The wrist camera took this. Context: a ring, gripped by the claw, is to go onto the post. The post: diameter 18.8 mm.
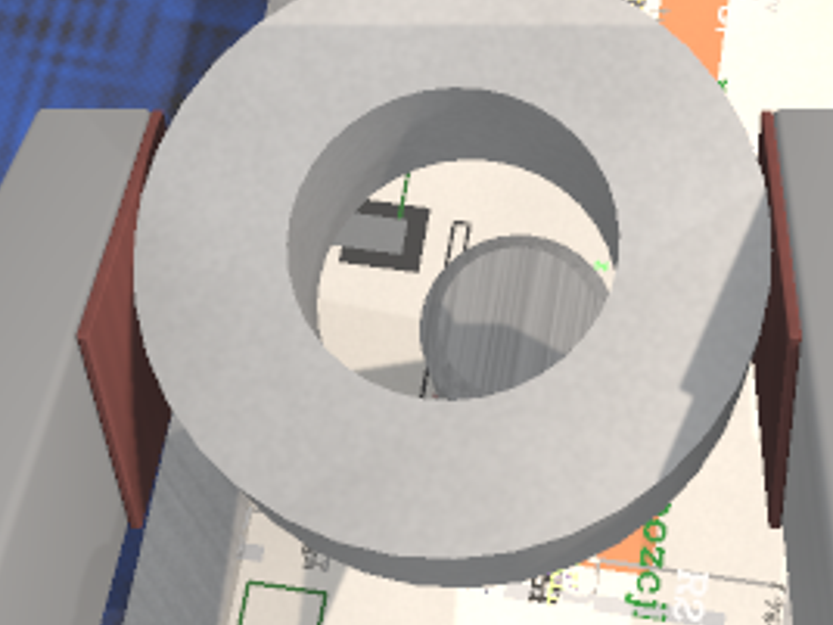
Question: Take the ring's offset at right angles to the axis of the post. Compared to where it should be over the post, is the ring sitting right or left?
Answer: left

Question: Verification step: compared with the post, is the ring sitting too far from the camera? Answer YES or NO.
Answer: NO
